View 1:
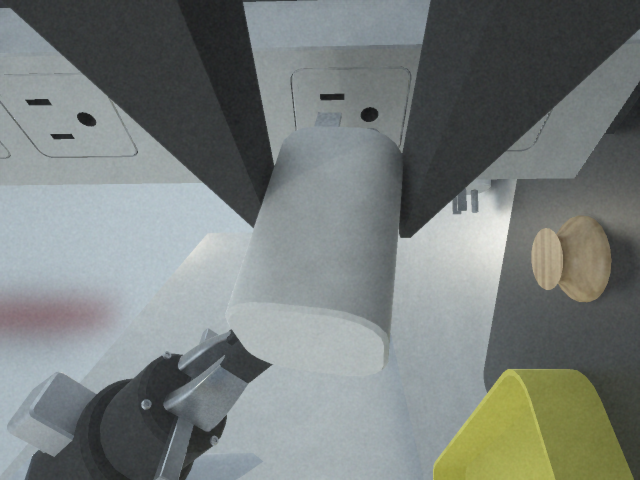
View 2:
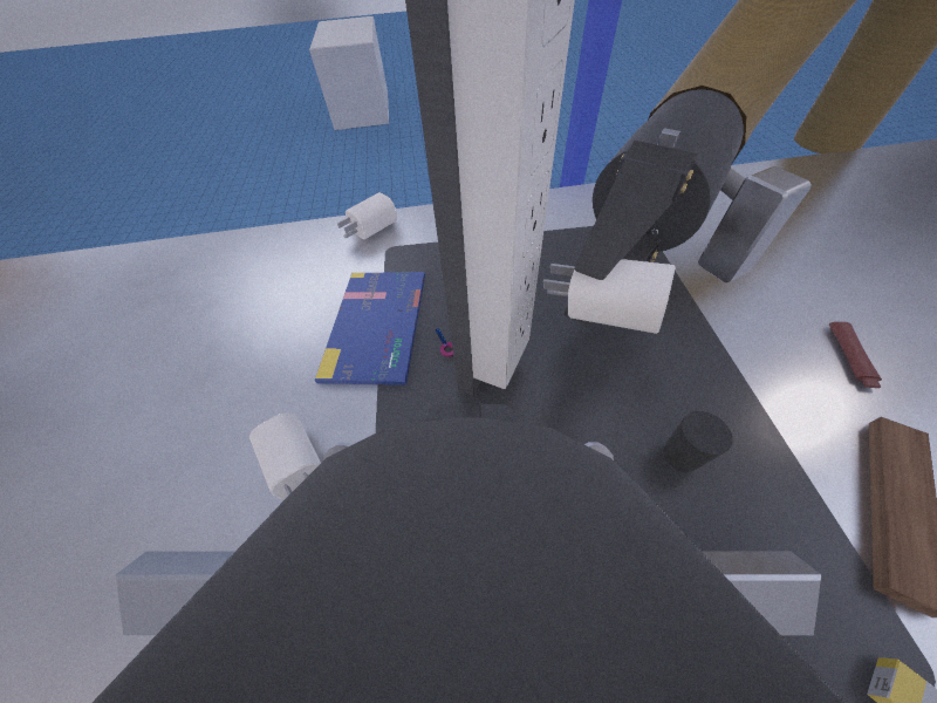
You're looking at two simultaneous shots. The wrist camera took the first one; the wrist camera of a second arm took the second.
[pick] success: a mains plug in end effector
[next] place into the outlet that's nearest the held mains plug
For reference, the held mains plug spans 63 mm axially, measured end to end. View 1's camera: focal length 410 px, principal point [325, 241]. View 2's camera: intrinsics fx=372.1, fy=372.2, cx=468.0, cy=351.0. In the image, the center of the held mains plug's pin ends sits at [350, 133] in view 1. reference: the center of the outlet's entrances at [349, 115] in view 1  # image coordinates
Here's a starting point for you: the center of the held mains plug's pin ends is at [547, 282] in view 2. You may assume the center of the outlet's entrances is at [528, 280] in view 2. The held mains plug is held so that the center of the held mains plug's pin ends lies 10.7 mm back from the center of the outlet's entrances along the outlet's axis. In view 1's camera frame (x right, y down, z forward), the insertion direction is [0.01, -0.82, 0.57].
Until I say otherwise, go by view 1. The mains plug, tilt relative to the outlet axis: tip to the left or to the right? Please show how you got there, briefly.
Tip at [350, 133]
50 mm back along its center line: [319, 290]
If it were straight, that would be at [357, 292]
The difference has a component of 37.2 px to the left
At about 4.78 px/mm, that's 37.2 / 4.78 = 7.8 mm
Its tail end leans asin(7.8 / 50) = 9° that way, so its tip points to the right
Answer: Right
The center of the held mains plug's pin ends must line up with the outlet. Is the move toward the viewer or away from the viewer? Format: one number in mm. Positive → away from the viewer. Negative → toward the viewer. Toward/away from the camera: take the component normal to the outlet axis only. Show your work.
View 1: tip at [350, 133], outlet at [349, 115]
View 2: tip at [547, 282], outlet at [528, 280]
Let g be the gap along the axis, d the offset away from view 1's camera, and s the offset to the right in view 1
s ≈ 0.0 mm
In view 1 it looks 4.8 mm out along the axis: 0.61 g + 0.79 d = 4.8
In view 2 it looks 10.8 mm out along the axis: 0.98 g - 0.14 d + 0.14 s = 10.8
Solving: g = 10.7 mm, d = -2.2 mm
Answer: 2.2
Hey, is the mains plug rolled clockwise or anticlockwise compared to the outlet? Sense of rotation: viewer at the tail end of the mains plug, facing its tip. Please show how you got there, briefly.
Across its tip, its midline runs from [321, 132] to [380, 133]
Matched to the outlet, that would run from [321, 130] to [379, 135]
So it's rolled about 5° anticlockwise
Answer: Anticlockwise
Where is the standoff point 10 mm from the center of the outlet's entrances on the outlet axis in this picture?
[350, 137]
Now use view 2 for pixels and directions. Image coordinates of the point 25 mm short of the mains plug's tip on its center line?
[591, 289]
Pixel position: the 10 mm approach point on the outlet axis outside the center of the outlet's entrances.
[545, 284]
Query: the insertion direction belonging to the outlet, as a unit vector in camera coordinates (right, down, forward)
[-0.90, -0.32, 0.29]
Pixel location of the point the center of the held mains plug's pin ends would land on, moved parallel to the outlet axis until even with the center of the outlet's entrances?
[529, 277]
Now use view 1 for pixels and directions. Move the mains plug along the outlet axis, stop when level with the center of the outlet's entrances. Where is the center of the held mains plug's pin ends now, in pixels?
[349, 108]
